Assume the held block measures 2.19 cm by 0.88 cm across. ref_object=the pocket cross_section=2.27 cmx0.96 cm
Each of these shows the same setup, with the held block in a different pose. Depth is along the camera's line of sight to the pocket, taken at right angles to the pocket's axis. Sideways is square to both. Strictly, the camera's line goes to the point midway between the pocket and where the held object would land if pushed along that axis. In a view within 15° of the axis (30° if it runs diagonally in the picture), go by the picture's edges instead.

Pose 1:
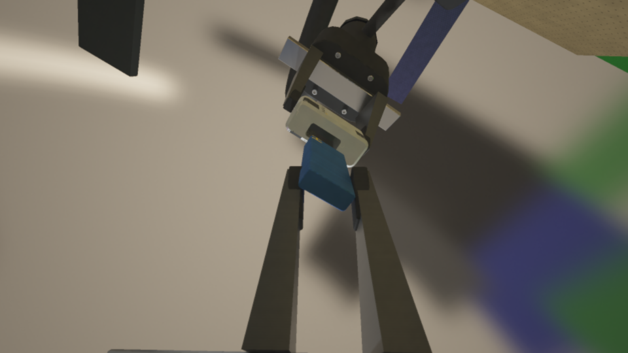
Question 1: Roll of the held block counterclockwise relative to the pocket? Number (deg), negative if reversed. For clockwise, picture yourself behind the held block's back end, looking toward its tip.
0
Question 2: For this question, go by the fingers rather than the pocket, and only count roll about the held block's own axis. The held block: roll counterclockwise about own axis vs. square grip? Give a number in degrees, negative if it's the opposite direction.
-32
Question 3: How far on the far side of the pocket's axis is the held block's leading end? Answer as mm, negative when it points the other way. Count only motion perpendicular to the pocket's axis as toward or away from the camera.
-0.3
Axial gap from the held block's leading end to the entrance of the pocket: 28.0 mm

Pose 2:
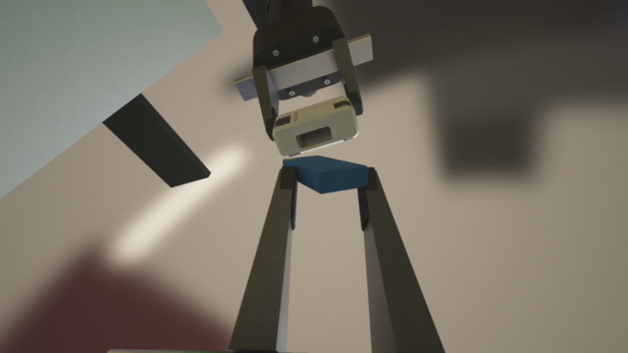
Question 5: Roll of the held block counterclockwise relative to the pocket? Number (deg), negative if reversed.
-18
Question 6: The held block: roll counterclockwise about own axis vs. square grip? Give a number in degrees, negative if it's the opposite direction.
4
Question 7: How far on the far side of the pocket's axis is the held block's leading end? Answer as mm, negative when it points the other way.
3.4
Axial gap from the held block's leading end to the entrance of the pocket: 30.1 mm

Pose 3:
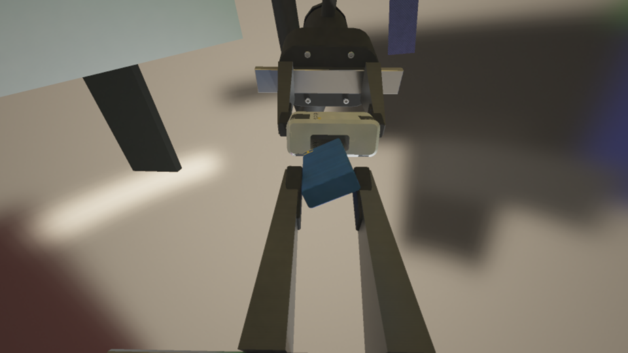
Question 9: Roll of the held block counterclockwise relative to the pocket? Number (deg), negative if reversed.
24
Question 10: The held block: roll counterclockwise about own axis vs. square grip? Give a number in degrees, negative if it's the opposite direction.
24
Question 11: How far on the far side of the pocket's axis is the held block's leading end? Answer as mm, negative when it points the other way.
1.6
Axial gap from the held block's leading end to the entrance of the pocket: 11.1 mm

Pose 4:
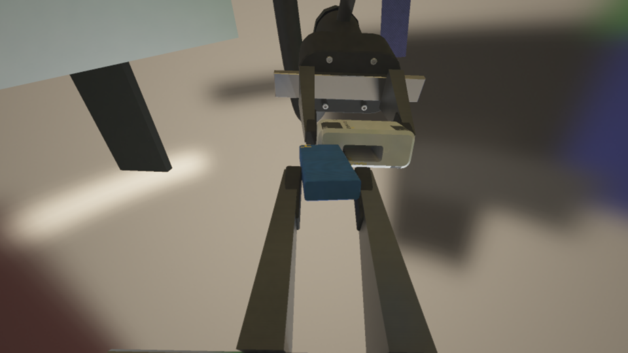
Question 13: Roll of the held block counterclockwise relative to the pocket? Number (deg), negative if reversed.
2
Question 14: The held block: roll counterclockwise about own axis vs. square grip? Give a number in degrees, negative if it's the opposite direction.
0
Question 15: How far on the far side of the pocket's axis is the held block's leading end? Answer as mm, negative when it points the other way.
-11.2
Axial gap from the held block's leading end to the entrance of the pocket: 3.0 mm

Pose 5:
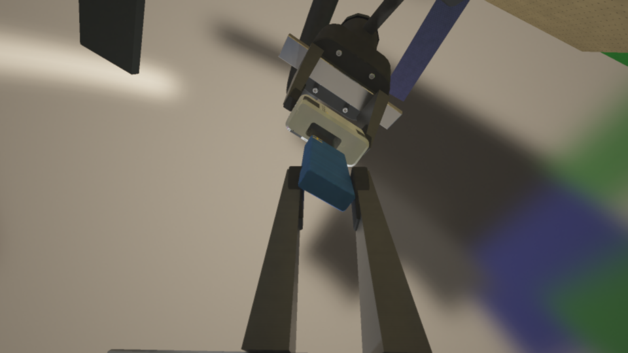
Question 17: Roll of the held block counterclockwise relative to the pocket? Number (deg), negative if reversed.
0
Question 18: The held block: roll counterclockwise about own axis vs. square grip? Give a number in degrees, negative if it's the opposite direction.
-32
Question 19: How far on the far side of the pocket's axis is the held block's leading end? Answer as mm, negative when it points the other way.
0.2
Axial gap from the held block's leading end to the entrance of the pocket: 26.5 mm

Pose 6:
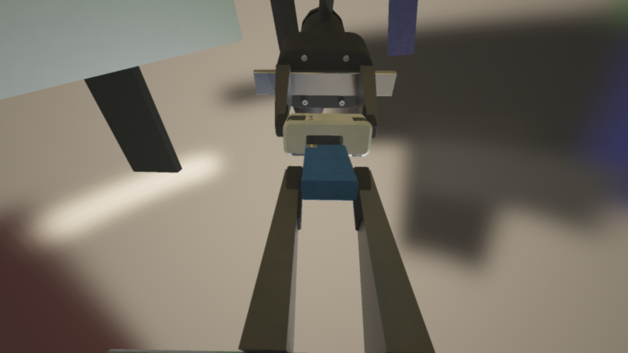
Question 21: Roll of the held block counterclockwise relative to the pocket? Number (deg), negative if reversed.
0
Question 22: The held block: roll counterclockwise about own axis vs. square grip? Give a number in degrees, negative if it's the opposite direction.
0
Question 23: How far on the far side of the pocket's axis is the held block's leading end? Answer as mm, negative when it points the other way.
0.0
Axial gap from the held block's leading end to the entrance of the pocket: 18.1 mm

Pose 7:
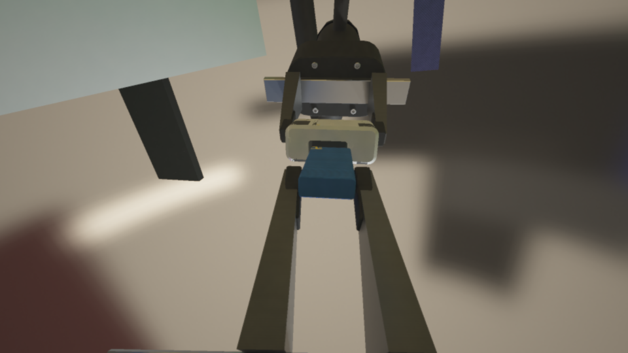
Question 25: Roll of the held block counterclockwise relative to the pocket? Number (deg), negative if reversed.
0
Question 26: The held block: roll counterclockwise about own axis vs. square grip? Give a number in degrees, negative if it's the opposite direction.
0
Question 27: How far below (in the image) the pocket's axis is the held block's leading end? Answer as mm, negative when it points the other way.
0.8
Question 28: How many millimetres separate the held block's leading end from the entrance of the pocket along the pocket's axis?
Hard to tell when looking along the axis: probably 5 to 22 mm. A look from the side would help.
